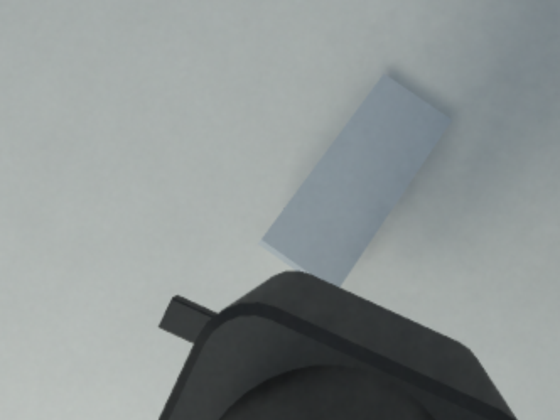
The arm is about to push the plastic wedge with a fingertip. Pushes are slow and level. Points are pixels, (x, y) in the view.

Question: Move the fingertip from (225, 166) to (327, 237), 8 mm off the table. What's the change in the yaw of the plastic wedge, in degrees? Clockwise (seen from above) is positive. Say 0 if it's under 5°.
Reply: -38

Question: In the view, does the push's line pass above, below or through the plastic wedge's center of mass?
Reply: Below it
